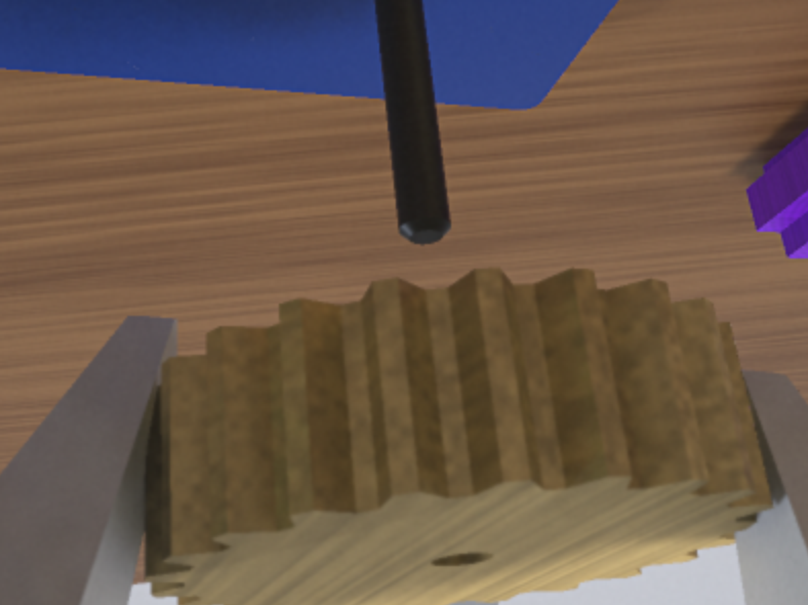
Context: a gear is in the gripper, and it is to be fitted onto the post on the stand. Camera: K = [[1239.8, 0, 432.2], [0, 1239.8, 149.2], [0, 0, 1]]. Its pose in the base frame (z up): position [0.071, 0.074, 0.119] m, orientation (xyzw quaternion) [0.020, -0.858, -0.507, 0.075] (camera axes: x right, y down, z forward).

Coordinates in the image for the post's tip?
[426, 237]
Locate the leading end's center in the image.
[441, 384]
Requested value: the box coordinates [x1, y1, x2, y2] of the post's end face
[409, 230, 443, 244]
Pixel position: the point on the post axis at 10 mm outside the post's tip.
[437, 337]
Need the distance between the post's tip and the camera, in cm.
11.7 cm
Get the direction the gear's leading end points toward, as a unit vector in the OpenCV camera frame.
[-0.11, -0.87, 0.47]
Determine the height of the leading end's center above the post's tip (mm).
14 mm
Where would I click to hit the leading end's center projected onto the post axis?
[442, 375]
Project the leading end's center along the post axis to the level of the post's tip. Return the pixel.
[426, 248]
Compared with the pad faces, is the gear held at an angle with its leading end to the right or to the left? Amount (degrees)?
Left, 10°
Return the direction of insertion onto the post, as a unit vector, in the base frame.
[0.00, 0.00, -1.00]
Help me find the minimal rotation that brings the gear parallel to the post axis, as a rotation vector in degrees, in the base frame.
[0, 0, 0]
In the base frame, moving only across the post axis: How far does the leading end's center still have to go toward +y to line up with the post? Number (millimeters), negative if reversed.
-3
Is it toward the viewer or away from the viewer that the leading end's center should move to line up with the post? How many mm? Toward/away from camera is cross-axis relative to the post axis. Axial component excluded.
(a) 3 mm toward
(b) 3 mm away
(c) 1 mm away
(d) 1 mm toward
a
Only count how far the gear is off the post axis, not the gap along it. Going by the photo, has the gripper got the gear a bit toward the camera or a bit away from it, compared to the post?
A bit away from the camera, 3 mm.
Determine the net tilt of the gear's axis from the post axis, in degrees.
0°
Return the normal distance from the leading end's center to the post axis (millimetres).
3 mm
